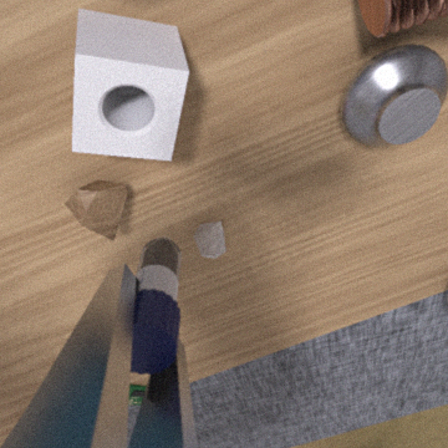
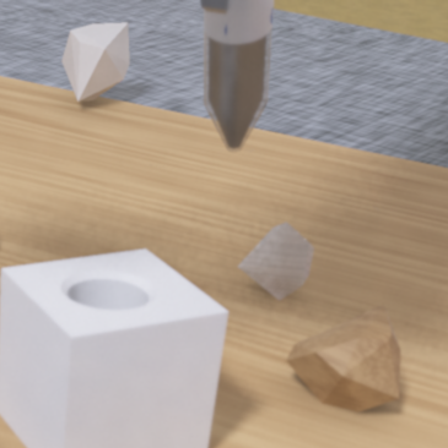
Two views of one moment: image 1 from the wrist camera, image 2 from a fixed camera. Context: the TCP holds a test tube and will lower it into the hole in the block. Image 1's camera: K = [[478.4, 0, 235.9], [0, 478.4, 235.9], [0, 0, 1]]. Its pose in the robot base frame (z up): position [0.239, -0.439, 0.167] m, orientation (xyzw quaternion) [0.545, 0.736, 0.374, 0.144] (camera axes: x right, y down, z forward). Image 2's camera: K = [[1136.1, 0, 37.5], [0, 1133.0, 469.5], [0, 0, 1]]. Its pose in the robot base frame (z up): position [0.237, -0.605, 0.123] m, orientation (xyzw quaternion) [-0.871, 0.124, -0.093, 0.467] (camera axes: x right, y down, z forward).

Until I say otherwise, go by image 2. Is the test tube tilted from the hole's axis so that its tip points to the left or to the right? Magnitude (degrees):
6 degrees right
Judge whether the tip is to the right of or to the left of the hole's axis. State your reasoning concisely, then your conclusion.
Tip at (234, 147), hole at (108, 289)
Gap along the axis ≈ 20.4 mm
Pushed straight in, it lands at (220, 241)
Its miss has a component of 105.6 px to the right
Scale that way ≈ 4.91 px/mm
Offset = 105.6 / 4.91 = 21.5 mm
=> right
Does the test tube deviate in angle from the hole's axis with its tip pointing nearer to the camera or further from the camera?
further
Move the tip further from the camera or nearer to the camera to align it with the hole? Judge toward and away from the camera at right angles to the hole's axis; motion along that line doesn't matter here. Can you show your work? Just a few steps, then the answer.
Image 2: tip at (234, 147), hole at (108, 289)
Image 1: tip at (164, 239), hole at (129, 111)
Let g be the gap along the axis, d the offset away from image 2's camera, and s the offset to the right in image 2
s ≈ 21.5 mm
In image 2 it looks 30.7 mm out along the axis: 0.91 g + 0.4 d - 0.02 s = 30.7
In image 1 it looks 8.3 mm across the axis (right is positive): 0.74 d - 0.68 s = 8.3
Solving: g = 20.6 mm, d = 31.0 mm
=> nearer
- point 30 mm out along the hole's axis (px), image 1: (133, 171)
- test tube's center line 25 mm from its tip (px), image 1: (157, 279)
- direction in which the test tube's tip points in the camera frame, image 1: [-0.04, -0.47, 0.88]
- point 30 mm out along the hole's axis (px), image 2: (122, 135)
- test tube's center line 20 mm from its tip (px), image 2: (236, 60)
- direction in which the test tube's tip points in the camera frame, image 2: [0.11, 0.62, 0.78]
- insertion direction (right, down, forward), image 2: [-0.05, 0.84, 0.55]
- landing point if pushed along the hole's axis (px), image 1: (159, 199)
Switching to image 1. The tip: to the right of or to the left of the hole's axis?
right
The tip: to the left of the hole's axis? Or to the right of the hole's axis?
right
